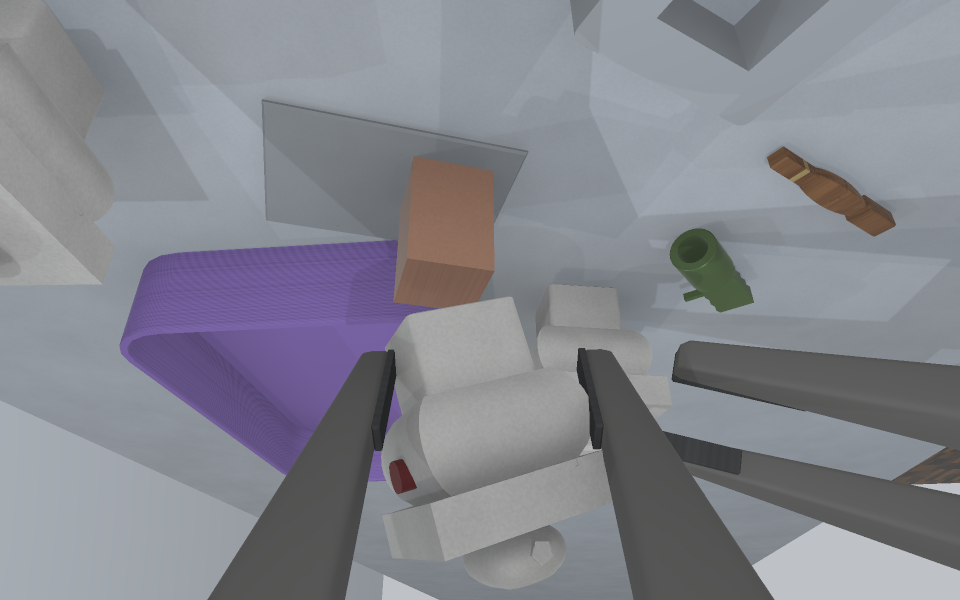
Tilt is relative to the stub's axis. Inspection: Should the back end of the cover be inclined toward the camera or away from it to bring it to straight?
The back end should be inclined 13° toward the camera.
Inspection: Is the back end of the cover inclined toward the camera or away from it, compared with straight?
The back end is inclined 13° away from the camera.
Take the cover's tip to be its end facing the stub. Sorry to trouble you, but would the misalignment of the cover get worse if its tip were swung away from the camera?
No
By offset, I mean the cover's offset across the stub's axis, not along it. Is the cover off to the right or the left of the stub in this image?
The right
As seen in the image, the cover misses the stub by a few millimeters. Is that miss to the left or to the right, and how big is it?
To the right, 1.5 mm
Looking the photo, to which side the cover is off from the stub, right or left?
Right
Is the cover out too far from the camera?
No
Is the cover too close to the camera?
Yes.
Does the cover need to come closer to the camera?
No.
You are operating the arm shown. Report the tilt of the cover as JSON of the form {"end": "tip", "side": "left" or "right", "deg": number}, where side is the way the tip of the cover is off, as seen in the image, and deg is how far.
{"end": "tip", "side": "left", "deg": 17}
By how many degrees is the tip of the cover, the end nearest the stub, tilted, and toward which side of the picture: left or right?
17° to the left
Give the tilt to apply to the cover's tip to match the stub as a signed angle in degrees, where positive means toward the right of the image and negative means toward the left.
+17°
